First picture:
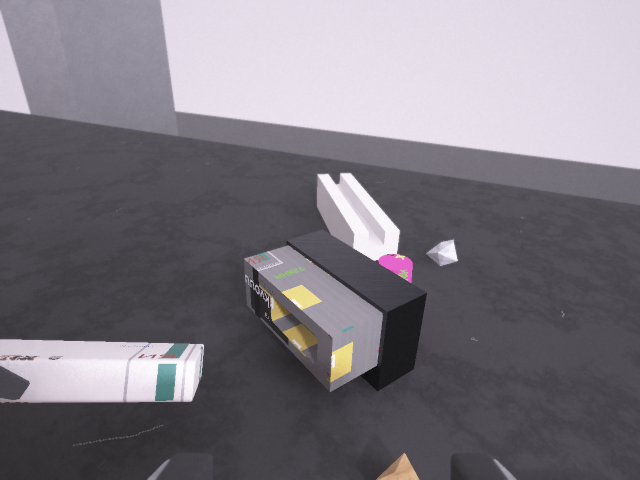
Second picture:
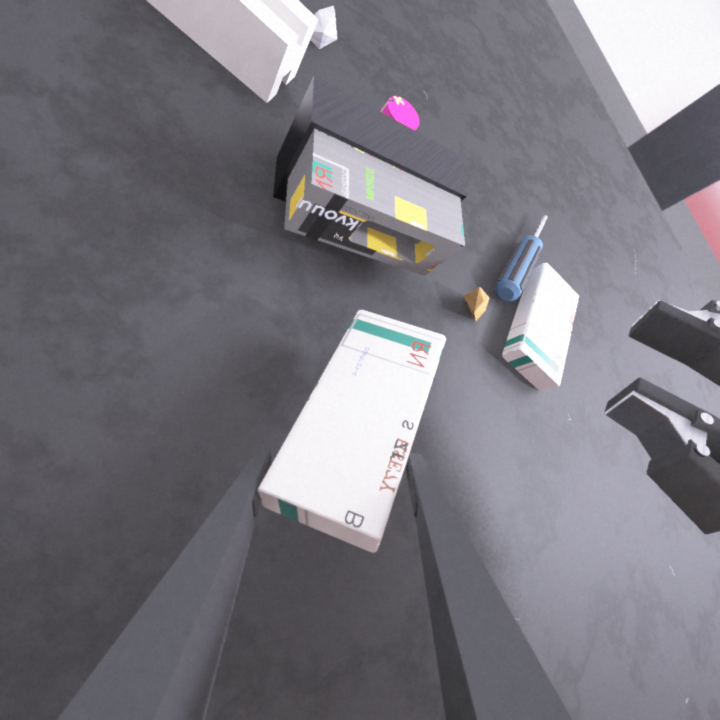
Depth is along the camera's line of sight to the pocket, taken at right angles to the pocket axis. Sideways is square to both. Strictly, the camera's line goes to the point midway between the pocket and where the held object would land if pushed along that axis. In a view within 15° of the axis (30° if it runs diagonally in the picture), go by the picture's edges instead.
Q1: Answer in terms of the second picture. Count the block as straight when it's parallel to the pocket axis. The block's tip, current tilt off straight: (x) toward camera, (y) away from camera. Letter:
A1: y

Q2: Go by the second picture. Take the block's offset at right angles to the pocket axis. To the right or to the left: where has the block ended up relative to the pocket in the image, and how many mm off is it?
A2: To the right, 1.1 mm

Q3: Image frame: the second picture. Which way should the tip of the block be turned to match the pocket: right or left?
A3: Left

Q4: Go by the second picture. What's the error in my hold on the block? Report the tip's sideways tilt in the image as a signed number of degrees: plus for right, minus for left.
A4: 18.1°

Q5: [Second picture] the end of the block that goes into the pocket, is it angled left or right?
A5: right

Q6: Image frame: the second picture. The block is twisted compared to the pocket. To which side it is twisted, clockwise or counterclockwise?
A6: Counterclockwise
